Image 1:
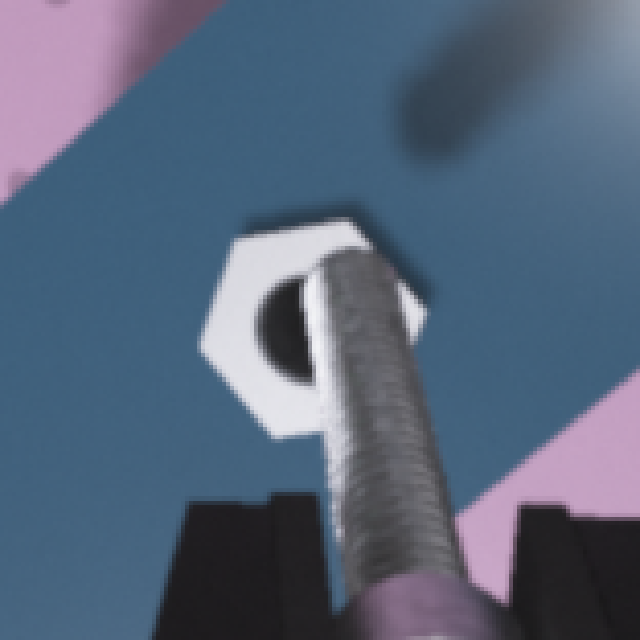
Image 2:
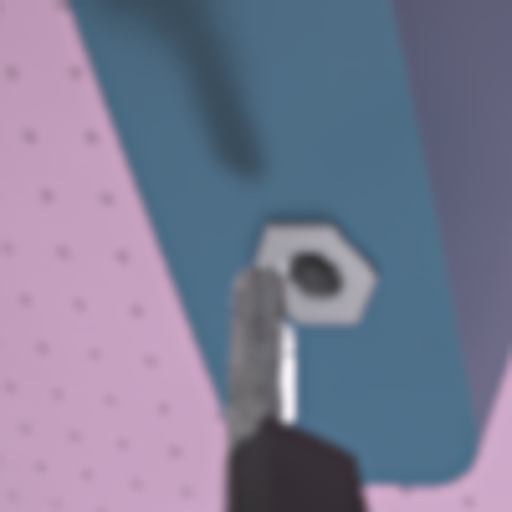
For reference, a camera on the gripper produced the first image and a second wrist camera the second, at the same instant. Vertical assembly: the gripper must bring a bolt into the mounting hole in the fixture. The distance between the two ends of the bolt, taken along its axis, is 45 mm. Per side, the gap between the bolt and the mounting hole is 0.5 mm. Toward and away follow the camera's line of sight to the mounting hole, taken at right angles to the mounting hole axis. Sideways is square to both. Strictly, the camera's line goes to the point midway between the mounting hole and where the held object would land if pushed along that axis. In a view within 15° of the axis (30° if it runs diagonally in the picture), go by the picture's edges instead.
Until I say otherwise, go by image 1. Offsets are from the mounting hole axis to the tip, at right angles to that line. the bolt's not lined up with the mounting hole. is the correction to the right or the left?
to the left
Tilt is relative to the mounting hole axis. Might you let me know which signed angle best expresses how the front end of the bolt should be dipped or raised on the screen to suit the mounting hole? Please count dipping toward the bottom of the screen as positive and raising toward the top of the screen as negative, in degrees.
+16°
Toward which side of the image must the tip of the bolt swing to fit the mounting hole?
Right
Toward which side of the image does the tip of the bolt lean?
Left
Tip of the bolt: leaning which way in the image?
Left
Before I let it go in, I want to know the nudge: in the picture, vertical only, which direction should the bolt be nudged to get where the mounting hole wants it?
Down
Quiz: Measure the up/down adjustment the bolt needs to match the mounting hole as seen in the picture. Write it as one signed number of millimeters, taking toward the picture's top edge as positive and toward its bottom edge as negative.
-4.7 mm
